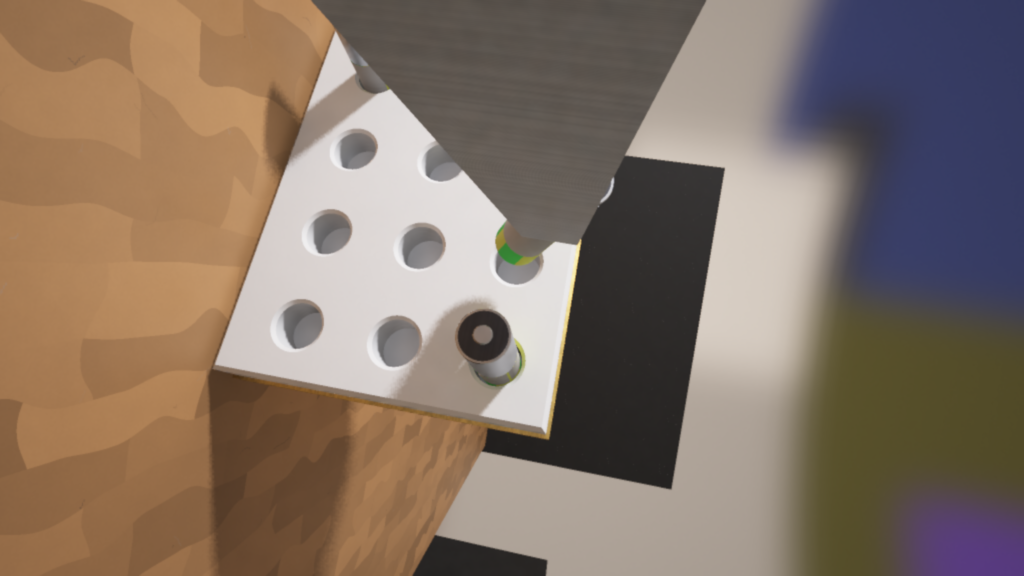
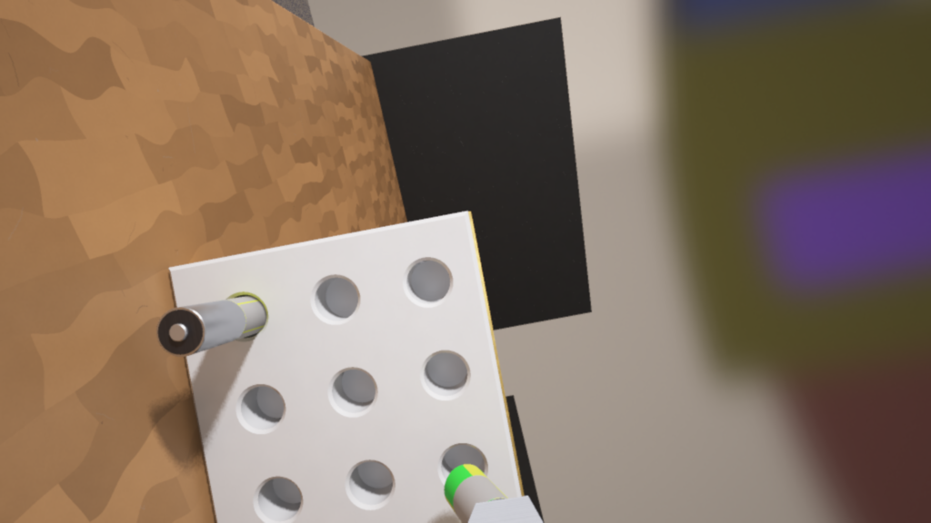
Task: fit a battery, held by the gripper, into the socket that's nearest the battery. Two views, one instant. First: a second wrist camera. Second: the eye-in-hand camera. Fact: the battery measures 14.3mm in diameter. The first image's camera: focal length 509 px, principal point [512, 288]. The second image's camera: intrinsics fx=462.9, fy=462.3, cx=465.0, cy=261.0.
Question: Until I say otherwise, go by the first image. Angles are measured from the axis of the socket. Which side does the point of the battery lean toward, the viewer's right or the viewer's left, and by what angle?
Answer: The viewer's left, 20°

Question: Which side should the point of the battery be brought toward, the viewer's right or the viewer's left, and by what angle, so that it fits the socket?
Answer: The viewer's right, 20°

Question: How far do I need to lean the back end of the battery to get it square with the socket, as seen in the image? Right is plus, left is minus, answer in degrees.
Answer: -20°

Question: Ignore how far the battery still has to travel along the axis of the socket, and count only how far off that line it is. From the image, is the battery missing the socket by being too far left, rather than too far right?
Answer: No

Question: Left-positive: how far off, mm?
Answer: -1 mm

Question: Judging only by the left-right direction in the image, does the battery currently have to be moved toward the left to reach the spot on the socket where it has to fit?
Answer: Yes

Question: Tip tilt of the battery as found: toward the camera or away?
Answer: As found, the tip is tilted 8° away from the camera.

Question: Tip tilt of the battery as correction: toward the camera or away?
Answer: As correction, the tip should be tilted 8° toward the camera.

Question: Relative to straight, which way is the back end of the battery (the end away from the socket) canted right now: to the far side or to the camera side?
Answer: Camera side
